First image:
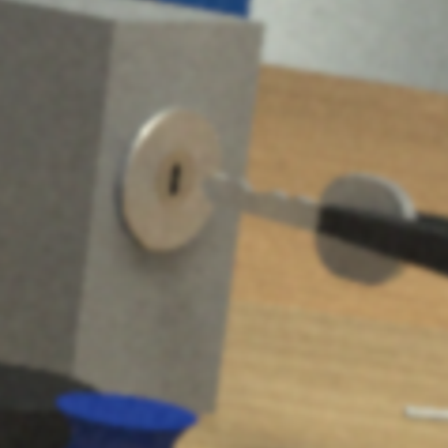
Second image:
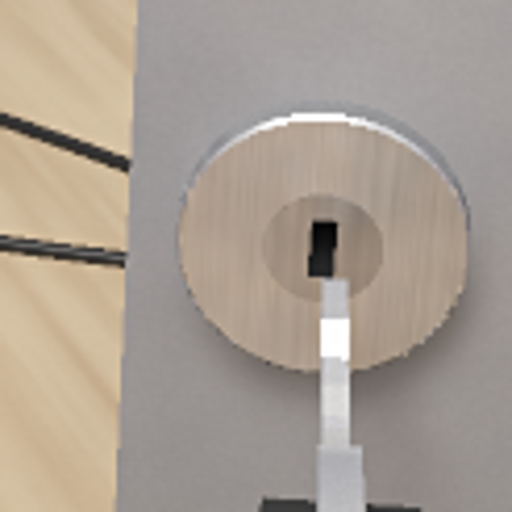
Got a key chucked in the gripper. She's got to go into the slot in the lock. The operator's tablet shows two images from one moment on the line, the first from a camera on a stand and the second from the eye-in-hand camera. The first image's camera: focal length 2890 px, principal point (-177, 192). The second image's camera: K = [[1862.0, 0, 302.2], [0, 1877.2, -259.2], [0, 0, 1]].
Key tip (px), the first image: (204, 184)
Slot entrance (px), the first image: (174, 179)
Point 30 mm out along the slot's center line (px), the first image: (288, 207)
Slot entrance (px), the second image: (322, 249)
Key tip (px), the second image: (334, 287)
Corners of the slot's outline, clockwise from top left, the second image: (311, 219), (338, 221), (333, 278), (307, 276)
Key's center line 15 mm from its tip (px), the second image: (334, 390)
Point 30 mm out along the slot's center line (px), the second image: (307, 446)
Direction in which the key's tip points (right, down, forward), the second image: [0.01, -0.34, 0.94]
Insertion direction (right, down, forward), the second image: [0.05, -0.30, 0.95]
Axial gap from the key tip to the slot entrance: 6.9 mm
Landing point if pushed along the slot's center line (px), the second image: (336, 248)
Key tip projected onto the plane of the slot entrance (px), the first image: (179, 178)
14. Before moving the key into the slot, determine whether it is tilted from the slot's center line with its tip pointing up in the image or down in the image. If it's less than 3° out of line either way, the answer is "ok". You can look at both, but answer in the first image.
ok
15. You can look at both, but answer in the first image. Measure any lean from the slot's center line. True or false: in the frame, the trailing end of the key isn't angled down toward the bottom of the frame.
False
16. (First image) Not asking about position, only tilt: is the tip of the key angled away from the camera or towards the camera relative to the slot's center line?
Towards
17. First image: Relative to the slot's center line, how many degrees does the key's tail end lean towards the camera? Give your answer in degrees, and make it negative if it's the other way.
-3
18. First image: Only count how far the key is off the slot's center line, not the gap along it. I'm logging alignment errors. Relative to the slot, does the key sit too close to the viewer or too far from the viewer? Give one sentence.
It sits too far from the viewer.
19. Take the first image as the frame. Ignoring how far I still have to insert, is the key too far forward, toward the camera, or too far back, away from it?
It's too far back.
